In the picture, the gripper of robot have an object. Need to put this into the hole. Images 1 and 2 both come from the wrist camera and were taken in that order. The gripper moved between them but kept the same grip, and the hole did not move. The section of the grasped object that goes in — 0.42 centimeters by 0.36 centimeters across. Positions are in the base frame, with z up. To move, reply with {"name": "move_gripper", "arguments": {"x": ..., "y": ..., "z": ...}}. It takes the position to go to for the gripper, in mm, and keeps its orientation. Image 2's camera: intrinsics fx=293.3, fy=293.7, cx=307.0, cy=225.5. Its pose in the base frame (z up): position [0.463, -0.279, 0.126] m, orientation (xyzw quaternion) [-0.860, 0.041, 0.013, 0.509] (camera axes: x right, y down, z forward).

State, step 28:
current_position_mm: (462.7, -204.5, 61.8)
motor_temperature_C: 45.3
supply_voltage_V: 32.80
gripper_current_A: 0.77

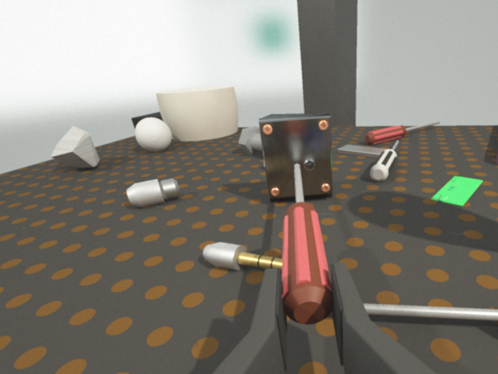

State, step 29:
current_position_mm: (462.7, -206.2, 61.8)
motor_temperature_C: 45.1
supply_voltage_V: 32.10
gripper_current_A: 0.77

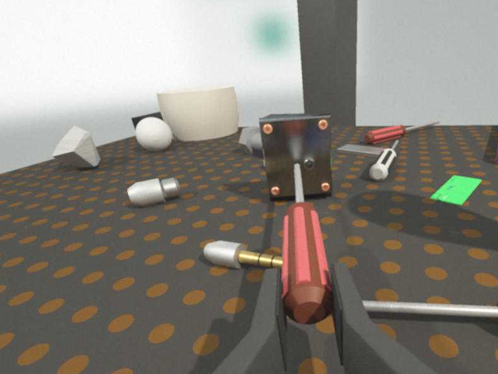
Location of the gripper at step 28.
(462.7, -204.5, 61.8)

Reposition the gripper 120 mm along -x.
{"name": "move_gripper", "arguments": {"x": 342.7, "y": -206.2, "z": 61.8}}
